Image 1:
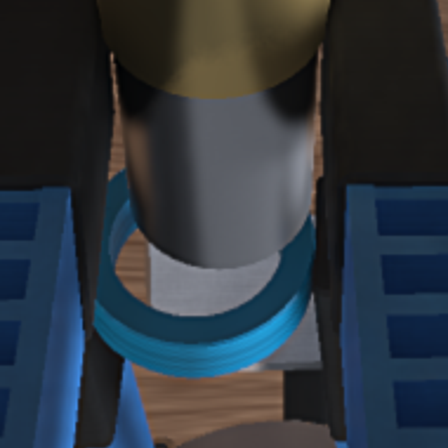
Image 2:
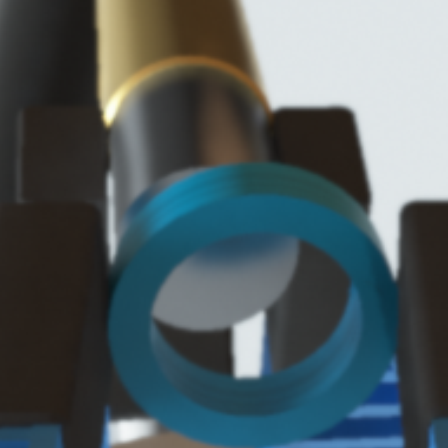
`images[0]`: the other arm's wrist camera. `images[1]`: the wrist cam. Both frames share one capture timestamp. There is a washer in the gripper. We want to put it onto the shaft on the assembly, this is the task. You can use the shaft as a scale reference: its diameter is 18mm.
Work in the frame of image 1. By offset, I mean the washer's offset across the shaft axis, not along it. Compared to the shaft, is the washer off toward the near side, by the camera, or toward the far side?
Toward the far side, 3.3 mm.

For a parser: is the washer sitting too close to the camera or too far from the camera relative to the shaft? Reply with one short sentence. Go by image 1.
It is too far from the camera.

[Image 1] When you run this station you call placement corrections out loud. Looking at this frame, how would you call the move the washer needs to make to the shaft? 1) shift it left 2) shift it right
2

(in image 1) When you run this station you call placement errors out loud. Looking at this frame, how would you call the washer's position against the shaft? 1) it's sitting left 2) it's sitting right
1
